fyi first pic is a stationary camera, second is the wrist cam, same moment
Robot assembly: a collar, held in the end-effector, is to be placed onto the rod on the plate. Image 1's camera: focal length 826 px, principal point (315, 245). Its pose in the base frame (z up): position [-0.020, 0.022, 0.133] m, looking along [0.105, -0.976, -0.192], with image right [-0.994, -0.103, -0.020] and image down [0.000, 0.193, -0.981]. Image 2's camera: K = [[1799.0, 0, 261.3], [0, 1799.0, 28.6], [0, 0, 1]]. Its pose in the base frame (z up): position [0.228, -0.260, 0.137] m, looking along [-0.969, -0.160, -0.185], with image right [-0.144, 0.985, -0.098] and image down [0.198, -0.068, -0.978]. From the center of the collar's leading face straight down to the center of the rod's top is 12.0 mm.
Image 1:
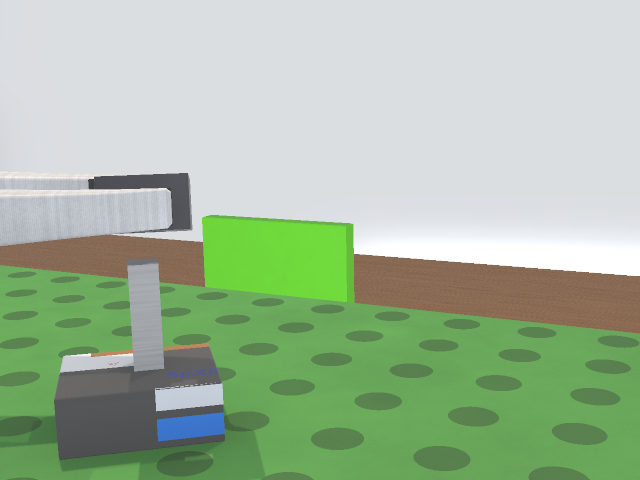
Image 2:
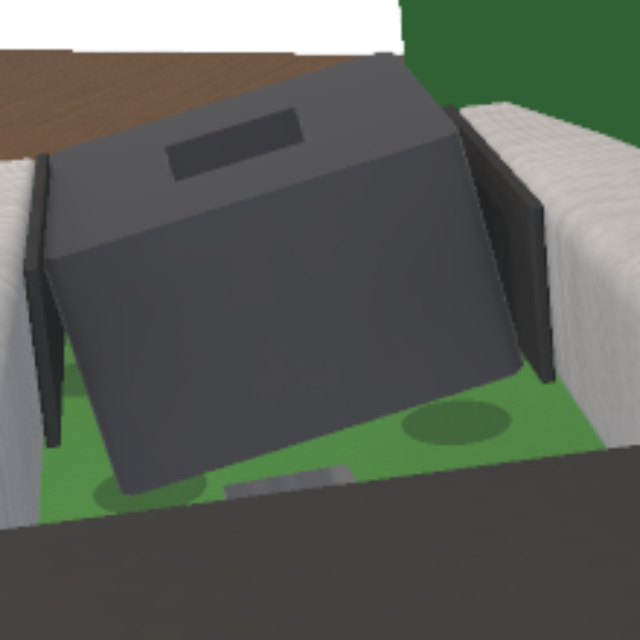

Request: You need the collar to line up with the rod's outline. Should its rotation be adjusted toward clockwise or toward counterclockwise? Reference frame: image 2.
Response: It should be adjusted toward counterclockwise.

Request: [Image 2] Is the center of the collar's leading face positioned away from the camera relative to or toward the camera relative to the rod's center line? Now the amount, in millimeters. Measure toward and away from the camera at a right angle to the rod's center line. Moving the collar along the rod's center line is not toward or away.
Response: away, 3 mm

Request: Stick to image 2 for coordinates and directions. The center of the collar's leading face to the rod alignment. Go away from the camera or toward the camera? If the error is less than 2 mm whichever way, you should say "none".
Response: toward

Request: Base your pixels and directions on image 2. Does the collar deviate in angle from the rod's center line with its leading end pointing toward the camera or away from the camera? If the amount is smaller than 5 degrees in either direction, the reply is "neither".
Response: neither

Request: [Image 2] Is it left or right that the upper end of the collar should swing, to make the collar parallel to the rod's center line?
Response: right

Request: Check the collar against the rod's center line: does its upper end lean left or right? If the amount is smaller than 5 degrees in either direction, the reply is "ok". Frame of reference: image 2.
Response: left

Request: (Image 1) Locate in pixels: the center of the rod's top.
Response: (142, 261)

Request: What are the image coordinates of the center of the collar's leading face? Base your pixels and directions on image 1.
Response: (147, 231)

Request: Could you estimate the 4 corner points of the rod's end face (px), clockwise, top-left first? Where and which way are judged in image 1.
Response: (127, 259), (156, 257), (158, 263), (127, 265)

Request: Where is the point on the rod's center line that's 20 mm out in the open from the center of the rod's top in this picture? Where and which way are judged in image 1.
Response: (139, 211)

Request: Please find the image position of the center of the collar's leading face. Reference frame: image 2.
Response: (301, 359)

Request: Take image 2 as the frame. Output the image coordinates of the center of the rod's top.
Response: (298, 501)

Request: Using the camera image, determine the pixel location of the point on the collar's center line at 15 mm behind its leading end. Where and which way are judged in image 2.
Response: (253, 204)

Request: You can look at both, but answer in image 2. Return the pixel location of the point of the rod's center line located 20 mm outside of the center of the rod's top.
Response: (276, 286)

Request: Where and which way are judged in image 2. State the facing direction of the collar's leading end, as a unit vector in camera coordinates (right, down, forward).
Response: [0.28, 0.94, 0.20]

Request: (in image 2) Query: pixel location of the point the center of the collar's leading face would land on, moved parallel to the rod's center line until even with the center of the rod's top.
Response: (313, 485)

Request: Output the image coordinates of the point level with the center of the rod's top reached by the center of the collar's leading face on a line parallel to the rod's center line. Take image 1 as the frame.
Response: (149, 262)
